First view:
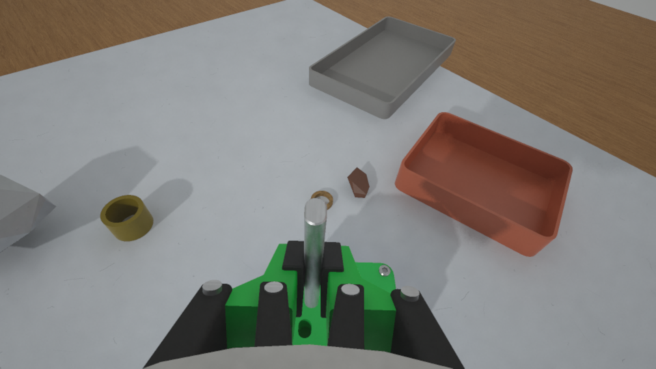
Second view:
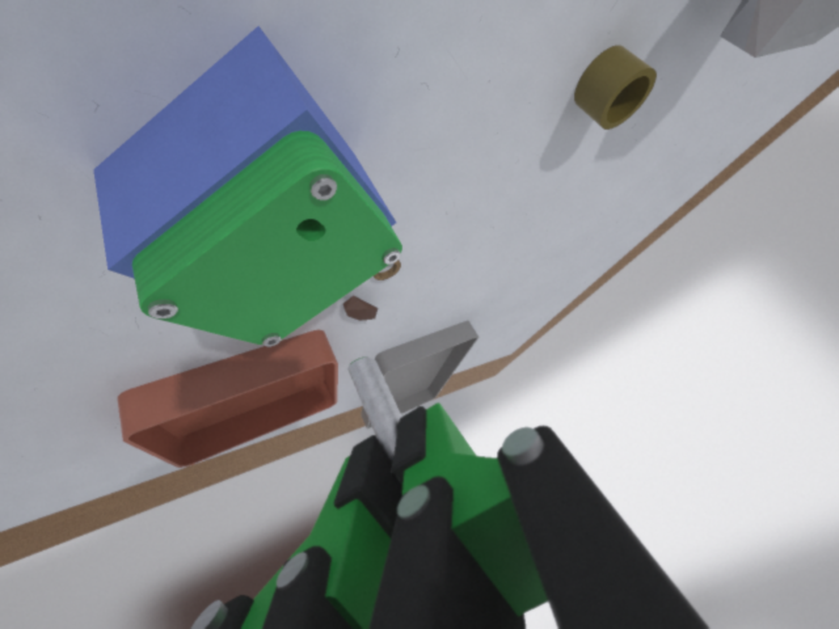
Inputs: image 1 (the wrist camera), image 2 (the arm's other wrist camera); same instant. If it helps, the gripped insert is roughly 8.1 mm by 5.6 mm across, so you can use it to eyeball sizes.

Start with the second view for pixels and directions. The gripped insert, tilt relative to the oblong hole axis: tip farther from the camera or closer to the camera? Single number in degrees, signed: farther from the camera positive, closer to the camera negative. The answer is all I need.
+1
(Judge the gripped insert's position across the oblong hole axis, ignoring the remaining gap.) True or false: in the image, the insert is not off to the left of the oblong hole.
False
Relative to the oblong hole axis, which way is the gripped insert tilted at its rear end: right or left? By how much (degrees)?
0 degrees
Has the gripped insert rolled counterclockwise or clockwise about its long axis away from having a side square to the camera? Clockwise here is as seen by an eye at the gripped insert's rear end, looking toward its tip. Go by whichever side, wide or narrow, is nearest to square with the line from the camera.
counterclockwise
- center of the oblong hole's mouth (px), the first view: [304, 328]
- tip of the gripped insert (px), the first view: [311, 297]
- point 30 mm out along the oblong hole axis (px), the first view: [304, 307]
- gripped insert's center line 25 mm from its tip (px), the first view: [312, 271]
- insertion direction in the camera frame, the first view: [-0.05, 0.64, 0.77]
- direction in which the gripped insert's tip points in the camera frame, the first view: [-0.06, 0.63, 0.78]
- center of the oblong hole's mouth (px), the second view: [311, 230]
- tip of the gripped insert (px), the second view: [361, 363]
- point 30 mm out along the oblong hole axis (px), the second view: [352, 317]
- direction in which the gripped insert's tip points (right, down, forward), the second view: [-0.44, -0.79, 0.42]
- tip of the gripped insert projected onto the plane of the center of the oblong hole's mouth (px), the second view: [303, 236]
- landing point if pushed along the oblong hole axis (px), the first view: [310, 328]
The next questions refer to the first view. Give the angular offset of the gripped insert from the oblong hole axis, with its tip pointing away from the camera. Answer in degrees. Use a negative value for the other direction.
+1
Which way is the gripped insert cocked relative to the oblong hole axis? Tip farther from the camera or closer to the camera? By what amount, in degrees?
1 degree farther
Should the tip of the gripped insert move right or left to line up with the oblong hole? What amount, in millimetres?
2.8 mm left
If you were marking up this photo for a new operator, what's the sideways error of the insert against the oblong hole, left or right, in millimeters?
Right, 2.8 mm
